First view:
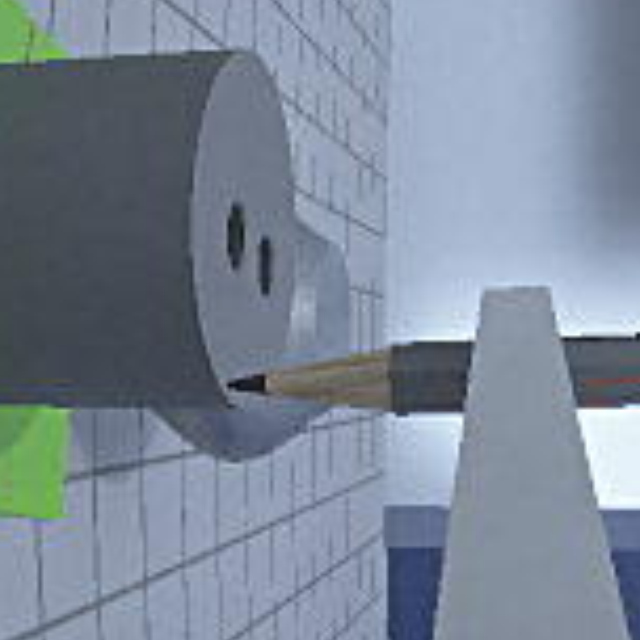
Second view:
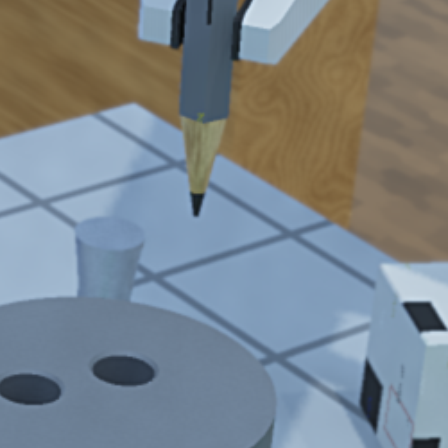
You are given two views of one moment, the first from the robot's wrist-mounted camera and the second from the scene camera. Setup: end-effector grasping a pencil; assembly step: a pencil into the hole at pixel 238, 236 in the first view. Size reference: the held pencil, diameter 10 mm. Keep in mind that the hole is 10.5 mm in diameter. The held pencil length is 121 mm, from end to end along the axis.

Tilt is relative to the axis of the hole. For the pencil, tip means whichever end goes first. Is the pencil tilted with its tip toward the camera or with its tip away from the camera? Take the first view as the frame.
It's tilted 5° with its tip toward the camera.
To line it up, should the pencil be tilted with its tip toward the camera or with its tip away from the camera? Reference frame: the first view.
Tilt it 5° with its tip away from the camera.
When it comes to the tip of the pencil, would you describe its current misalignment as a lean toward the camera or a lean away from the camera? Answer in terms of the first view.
Toward
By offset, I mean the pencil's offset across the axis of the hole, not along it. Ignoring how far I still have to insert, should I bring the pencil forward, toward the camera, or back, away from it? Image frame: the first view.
I should bring it back.
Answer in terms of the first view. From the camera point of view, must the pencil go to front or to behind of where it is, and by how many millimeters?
To behind, 35.1 mm
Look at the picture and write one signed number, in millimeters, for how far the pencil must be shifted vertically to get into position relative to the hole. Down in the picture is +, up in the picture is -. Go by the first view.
-21.1 mm
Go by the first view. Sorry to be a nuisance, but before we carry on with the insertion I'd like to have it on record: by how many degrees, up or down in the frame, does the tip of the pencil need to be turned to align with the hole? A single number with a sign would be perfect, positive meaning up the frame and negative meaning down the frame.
+2°
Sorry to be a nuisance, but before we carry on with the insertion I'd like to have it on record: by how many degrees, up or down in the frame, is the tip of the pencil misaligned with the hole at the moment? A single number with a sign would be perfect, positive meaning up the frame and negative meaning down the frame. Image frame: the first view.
-2°
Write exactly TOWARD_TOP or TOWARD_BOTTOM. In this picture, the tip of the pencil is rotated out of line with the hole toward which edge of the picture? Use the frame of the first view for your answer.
TOWARD_BOTTOM
